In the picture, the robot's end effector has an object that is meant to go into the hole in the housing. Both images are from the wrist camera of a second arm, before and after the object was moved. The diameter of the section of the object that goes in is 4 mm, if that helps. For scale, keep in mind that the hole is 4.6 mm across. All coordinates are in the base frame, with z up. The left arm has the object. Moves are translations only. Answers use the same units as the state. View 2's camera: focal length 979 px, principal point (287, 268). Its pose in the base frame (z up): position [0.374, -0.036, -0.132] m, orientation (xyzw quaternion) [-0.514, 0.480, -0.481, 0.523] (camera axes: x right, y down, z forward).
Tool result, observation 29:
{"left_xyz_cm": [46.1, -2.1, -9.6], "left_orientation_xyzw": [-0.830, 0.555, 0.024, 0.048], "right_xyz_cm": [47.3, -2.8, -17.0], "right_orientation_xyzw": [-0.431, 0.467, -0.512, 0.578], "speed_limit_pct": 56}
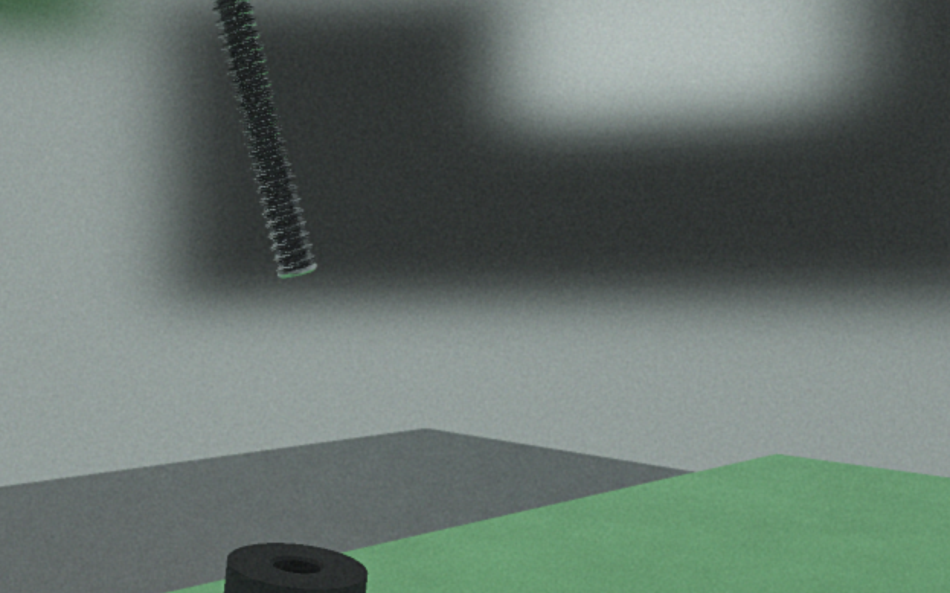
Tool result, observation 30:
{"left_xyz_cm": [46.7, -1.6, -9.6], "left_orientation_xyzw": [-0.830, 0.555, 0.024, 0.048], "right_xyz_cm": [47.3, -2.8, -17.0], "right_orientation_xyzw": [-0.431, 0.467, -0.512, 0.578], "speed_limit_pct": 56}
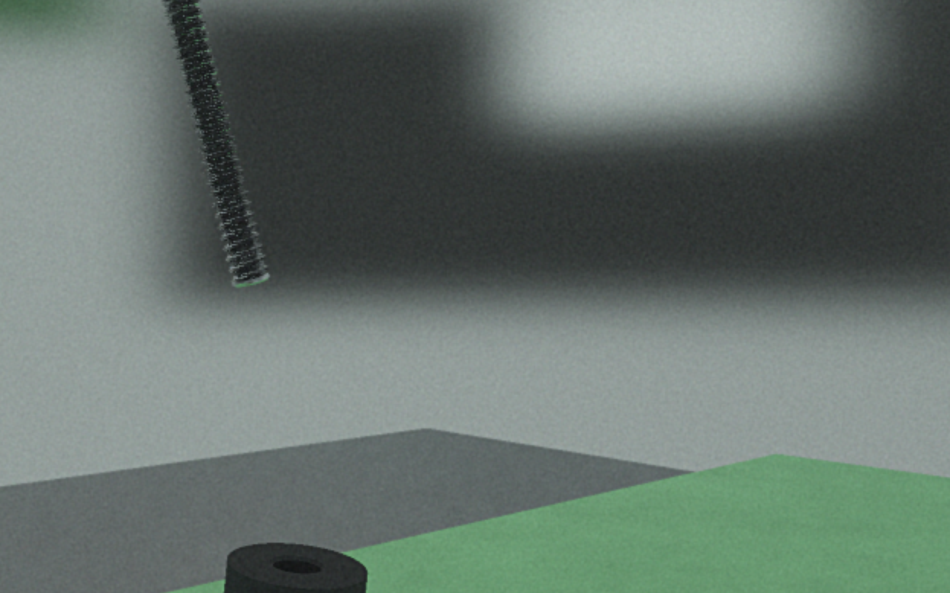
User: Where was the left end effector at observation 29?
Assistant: [46.1, -2.1, -9.6]
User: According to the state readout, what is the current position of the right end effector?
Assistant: [47.3, -2.8, -17.0]
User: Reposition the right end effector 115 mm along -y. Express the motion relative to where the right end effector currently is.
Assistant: [0.0, -11.5, 0.0]
